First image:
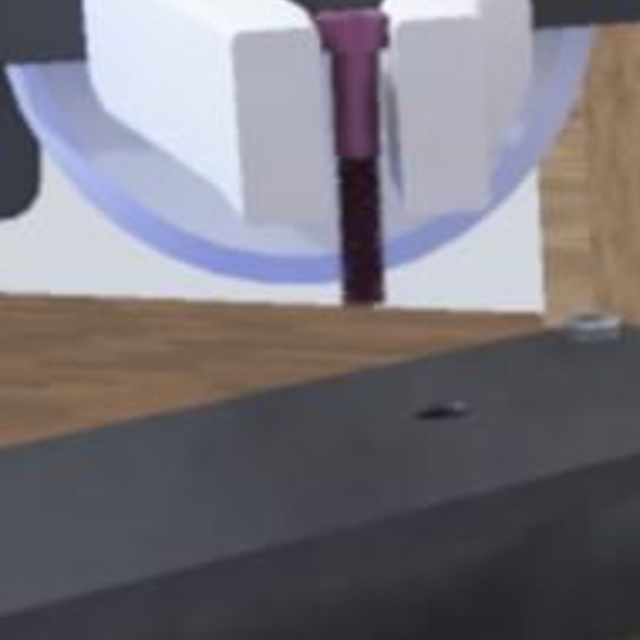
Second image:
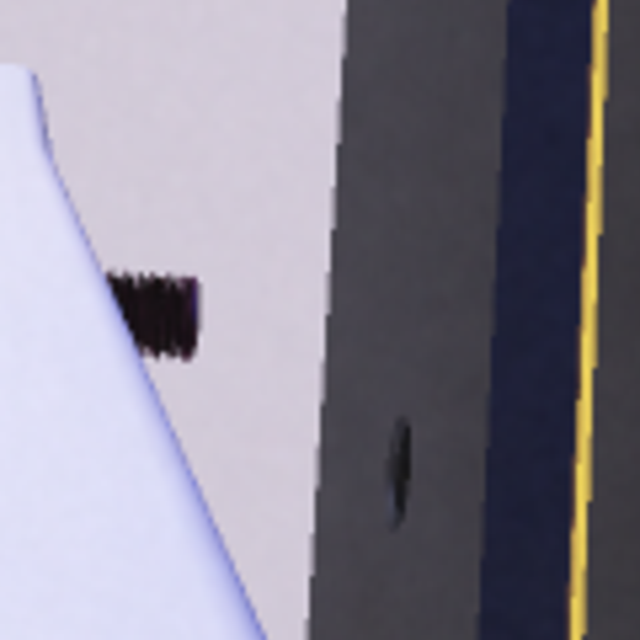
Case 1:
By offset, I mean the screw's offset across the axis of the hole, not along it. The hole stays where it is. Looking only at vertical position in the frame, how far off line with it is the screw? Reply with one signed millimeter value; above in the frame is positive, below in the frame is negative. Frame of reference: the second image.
+6 mm
